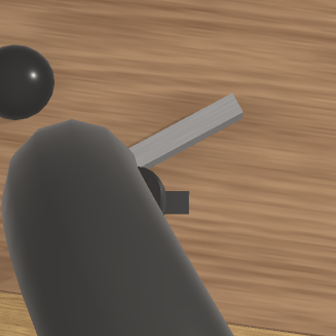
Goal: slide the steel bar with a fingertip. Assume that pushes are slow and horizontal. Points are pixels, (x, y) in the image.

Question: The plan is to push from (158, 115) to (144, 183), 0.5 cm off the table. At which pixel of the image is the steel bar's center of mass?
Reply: (177, 138)

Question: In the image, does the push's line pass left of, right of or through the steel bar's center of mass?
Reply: Left of it

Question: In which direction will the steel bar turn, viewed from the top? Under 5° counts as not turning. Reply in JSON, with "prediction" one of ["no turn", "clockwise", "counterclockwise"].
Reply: {"prediction": "counterclockwise"}
